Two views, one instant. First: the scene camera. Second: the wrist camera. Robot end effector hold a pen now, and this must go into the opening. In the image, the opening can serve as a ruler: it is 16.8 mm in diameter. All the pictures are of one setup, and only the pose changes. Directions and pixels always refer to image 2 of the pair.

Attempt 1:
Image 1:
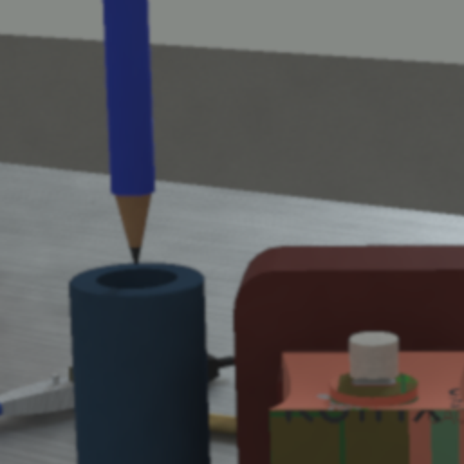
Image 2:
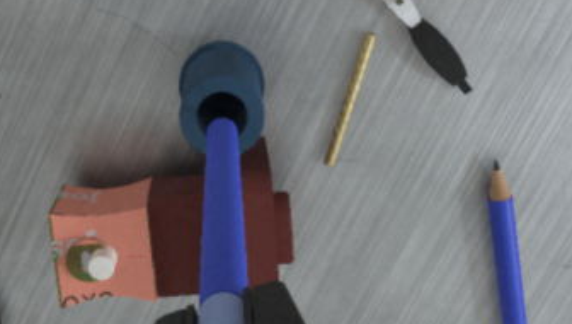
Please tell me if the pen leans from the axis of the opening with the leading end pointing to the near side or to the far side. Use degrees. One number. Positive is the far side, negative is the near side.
0

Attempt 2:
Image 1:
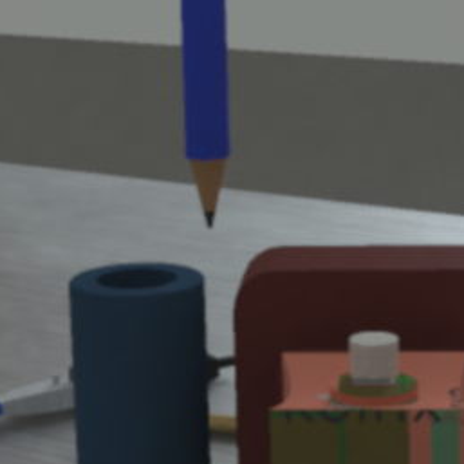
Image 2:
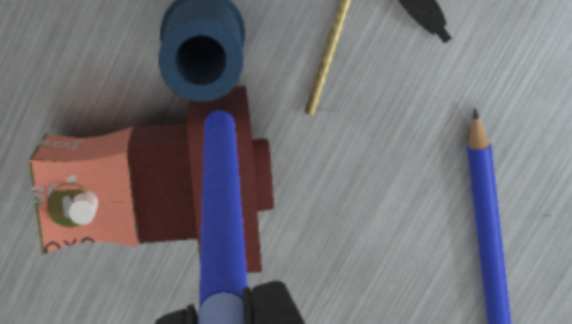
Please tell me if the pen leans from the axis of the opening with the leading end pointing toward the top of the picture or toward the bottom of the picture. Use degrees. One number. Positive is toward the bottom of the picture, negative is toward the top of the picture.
0

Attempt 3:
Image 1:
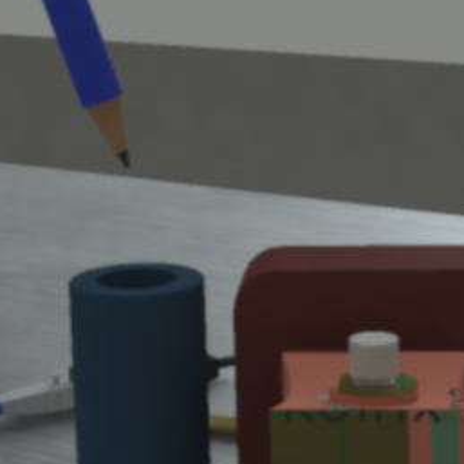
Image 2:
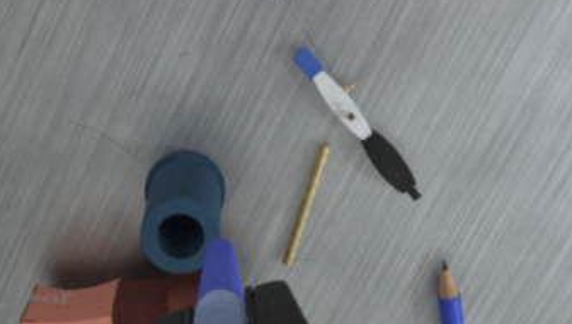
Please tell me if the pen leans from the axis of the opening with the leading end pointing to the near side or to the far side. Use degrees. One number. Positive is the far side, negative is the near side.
18

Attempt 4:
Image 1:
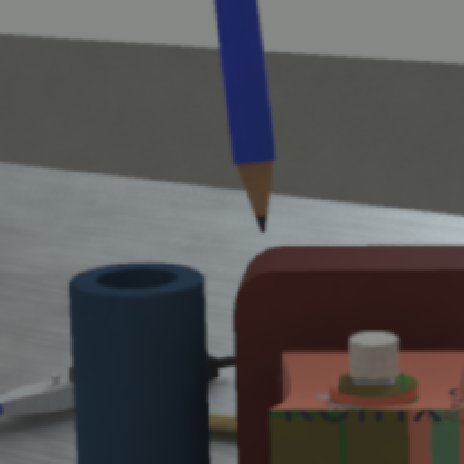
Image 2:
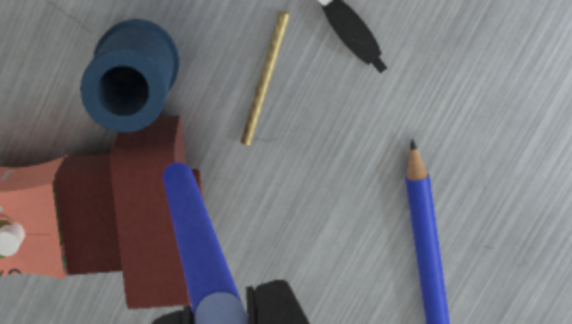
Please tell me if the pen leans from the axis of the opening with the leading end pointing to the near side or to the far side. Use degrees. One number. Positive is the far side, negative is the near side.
8

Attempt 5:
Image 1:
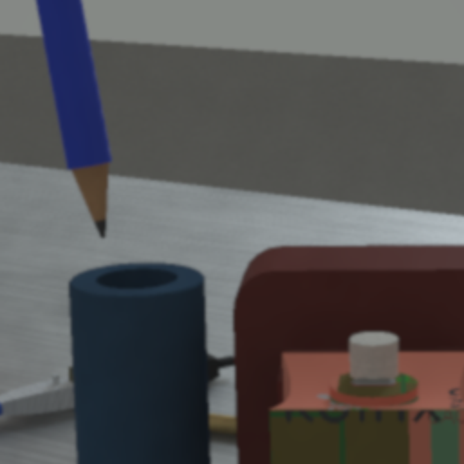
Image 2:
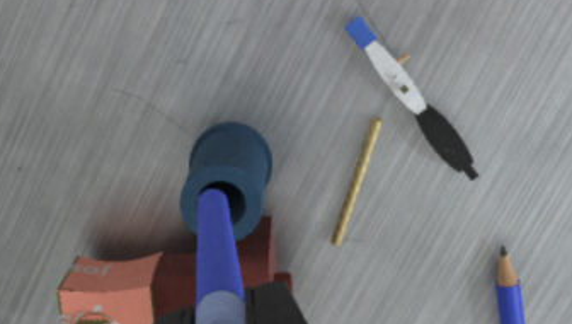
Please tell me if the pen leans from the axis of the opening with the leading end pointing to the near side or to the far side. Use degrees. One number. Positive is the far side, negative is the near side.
11
